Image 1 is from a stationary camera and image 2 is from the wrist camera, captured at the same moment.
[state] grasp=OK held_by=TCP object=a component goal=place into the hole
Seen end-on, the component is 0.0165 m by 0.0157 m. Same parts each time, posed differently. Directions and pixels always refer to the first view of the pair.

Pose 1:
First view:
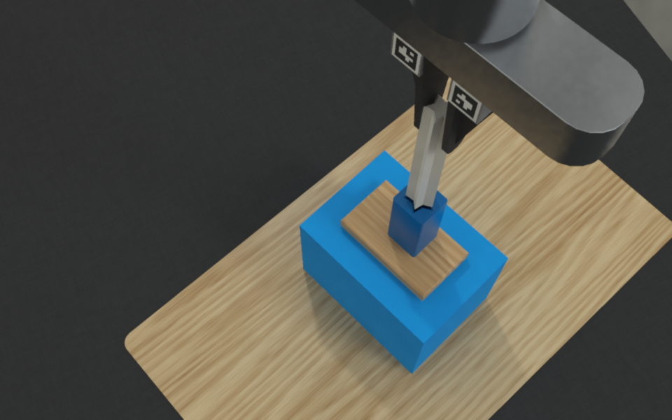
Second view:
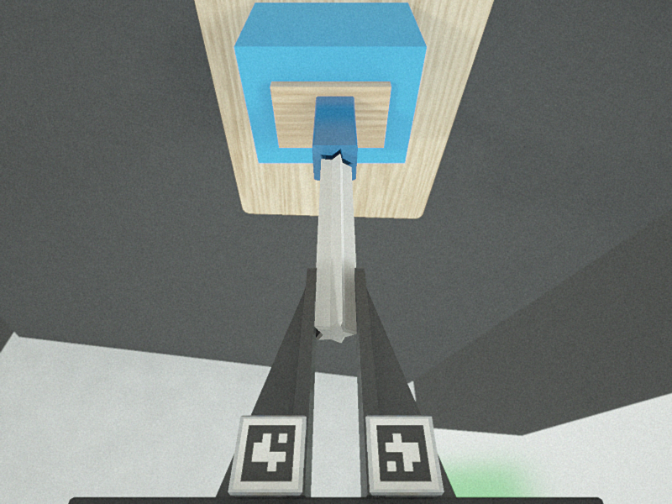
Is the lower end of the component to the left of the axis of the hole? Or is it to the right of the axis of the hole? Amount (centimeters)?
0.00 cm
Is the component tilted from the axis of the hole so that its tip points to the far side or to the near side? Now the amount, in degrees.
0°
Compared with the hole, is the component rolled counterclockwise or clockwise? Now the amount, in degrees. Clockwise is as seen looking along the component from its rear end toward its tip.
0°
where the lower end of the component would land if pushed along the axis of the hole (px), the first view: [420, 199]

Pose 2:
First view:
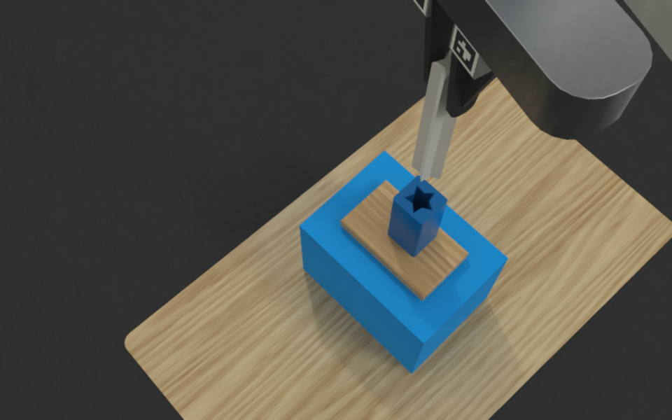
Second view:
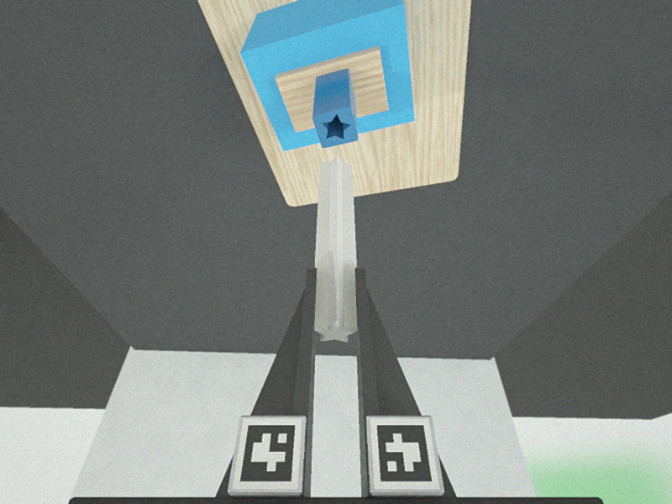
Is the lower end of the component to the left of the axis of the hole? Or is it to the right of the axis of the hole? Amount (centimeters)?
0.00 cm
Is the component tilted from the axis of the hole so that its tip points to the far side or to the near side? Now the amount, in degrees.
0°
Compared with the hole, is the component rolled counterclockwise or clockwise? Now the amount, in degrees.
0°
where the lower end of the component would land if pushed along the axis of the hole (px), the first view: [420, 199]

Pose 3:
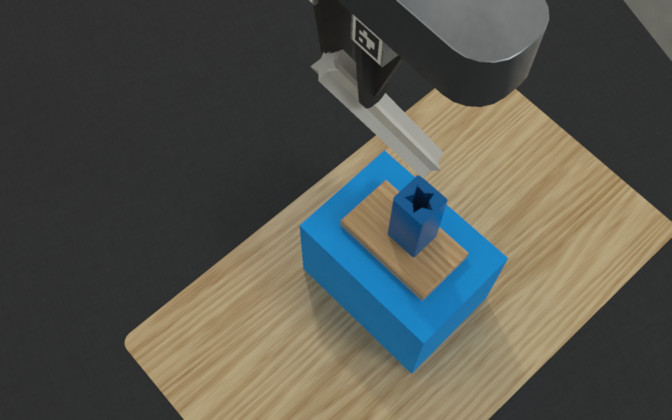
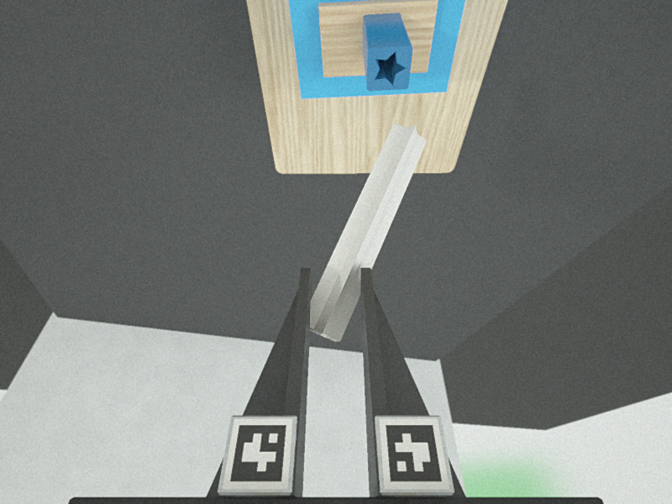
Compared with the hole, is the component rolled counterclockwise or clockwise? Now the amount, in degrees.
clockwise, 1°
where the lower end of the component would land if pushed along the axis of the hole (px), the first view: [419, 209]
